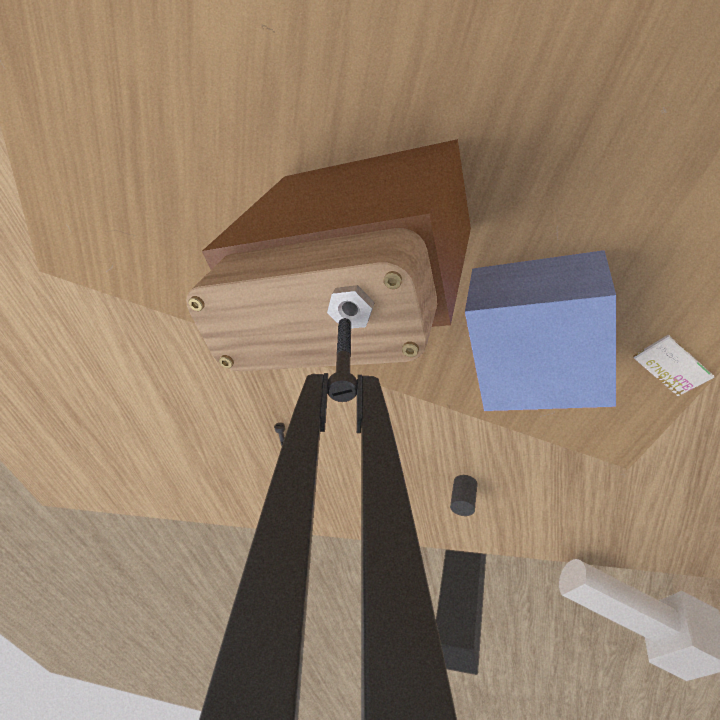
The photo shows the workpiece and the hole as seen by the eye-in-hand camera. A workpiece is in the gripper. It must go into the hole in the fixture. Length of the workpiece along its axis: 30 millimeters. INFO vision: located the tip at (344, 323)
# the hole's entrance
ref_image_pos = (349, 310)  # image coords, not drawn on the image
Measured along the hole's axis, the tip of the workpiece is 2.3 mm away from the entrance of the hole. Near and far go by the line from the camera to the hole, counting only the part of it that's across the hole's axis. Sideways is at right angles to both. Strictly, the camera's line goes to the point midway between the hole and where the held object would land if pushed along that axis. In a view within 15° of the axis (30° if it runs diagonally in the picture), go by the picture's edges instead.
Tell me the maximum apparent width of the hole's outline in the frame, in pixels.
17 px

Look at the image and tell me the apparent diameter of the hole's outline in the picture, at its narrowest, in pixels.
13 px

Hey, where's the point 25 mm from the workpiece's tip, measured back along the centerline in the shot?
(342, 380)

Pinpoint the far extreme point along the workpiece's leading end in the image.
(342, 328)

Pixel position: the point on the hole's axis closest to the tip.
(346, 314)

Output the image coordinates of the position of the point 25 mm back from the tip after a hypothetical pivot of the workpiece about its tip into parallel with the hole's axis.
(318, 376)

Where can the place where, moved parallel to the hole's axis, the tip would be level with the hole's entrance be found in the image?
(347, 318)

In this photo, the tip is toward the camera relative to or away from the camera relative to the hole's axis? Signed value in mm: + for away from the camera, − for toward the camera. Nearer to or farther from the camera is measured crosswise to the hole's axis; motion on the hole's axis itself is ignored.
3.1

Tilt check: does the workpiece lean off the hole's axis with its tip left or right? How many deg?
left, 14 degrees

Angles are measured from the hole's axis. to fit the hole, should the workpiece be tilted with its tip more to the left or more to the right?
right

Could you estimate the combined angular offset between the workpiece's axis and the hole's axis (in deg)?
15 degrees
